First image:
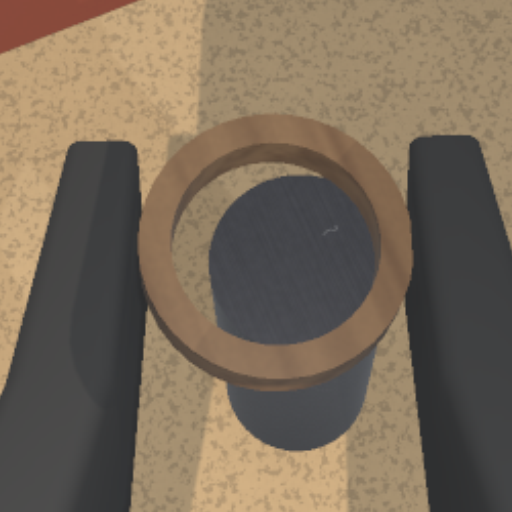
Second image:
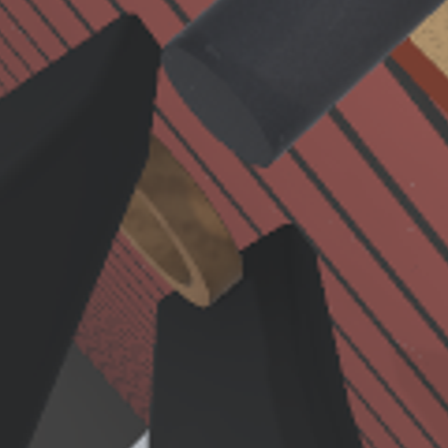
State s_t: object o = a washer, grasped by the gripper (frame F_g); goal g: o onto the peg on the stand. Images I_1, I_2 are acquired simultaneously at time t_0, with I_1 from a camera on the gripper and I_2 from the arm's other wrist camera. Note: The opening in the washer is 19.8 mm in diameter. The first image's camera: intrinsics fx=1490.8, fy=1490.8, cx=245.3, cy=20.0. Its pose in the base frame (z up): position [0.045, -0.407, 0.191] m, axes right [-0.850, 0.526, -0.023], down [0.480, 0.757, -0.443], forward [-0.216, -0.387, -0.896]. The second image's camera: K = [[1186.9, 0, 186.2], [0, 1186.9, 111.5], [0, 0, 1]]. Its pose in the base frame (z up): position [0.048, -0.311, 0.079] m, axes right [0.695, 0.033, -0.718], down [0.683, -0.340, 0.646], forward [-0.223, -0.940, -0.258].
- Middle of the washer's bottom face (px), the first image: [273, 257]
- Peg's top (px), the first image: [300, 261]
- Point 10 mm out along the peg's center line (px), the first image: [301, 231]
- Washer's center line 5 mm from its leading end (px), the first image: [276, 241]
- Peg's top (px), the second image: [215, 107]
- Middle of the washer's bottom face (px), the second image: [170, 191]
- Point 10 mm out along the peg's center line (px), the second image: [155, 161]
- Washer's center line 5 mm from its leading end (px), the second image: [137, 217]
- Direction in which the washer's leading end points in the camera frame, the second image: [0.76, -0.60, 0.27]
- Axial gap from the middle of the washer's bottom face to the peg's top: 11.5 mm
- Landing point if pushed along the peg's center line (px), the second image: [239, 127]
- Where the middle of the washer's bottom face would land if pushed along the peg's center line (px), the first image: [273, 291]
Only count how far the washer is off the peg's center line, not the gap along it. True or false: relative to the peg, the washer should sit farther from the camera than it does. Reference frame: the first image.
True
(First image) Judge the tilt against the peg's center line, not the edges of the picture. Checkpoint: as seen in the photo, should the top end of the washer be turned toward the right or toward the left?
left
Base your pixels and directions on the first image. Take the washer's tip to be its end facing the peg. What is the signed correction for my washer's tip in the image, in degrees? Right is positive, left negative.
3.6°
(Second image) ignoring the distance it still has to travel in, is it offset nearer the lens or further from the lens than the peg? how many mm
nearer the lens, 2.0 mm
